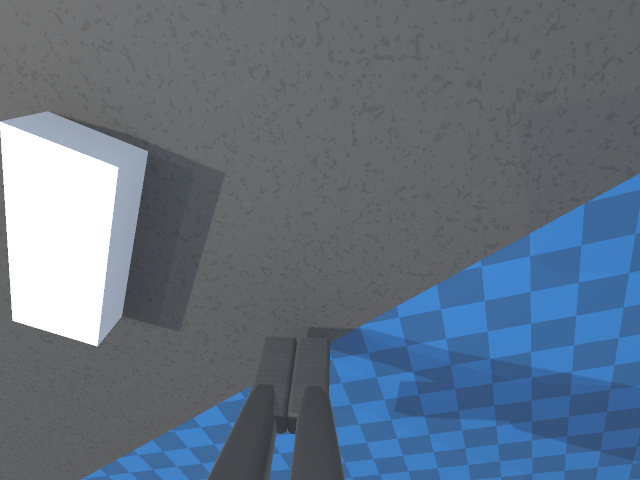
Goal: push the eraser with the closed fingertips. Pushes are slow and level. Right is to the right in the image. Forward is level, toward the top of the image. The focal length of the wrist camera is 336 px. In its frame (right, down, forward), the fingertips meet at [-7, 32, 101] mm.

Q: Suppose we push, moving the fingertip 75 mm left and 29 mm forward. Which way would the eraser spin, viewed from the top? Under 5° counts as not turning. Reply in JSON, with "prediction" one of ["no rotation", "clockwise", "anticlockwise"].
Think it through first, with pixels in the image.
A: The push goes from [297, 345] to [16, 258].
In the image, it goes mostly left.
The center of mass is at [75, 242]. Projected to the push's height, it's at [71, 245].
The push's line passes below the center of mass.
Pushing left, below the center of mass, turns it clockwise.
Answer: {"prediction": "clockwise"}
